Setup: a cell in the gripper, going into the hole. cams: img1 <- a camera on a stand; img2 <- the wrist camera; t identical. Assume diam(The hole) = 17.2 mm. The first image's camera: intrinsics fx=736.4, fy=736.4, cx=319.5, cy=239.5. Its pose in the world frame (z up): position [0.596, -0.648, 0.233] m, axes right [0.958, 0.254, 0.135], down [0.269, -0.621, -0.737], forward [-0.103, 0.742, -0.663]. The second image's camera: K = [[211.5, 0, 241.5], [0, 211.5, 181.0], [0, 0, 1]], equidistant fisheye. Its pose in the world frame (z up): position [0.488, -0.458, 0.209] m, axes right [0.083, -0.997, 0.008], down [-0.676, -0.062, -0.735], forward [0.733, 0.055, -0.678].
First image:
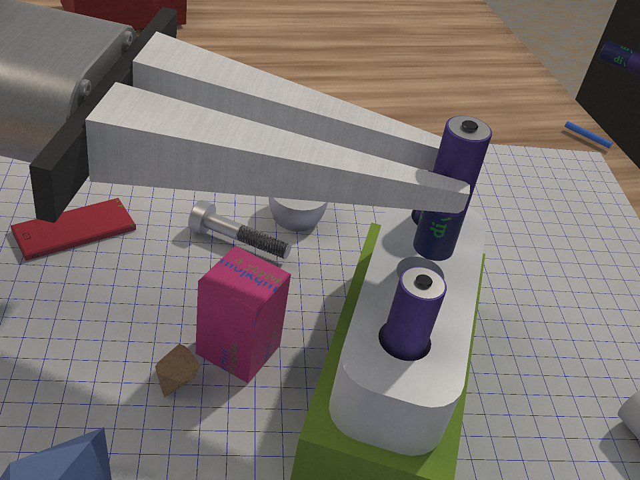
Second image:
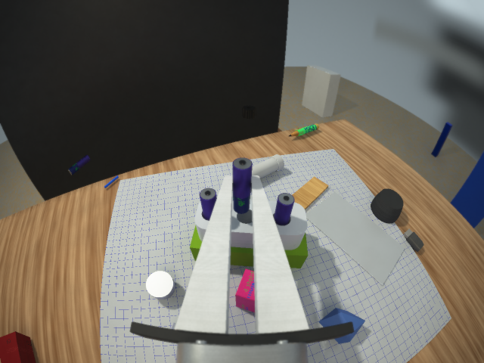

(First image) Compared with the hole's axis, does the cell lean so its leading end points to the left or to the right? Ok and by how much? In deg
right, 1°

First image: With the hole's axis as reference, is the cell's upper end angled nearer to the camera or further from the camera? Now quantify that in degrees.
nearer, 1°

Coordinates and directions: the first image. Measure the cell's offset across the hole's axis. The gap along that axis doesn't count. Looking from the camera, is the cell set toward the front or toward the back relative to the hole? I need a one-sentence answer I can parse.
It is set toward the back.

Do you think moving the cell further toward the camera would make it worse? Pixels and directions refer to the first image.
No
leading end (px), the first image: (433, 247)
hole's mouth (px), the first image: (420, 273)
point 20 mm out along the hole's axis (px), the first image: (433, 231)
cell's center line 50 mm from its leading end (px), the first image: (469, 127)
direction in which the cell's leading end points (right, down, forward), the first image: [-0.12, 0.73, 0.67]
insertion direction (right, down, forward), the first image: [-0.14, 0.74, 0.66]
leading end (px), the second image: (241, 207)
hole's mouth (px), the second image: (246, 216)
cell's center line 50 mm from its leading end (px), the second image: (242, 163)
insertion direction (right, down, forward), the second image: [-0.01, 0.73, 0.68]
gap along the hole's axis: 9.3 mm
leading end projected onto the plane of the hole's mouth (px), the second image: (241, 214)
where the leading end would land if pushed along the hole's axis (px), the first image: (426, 266)
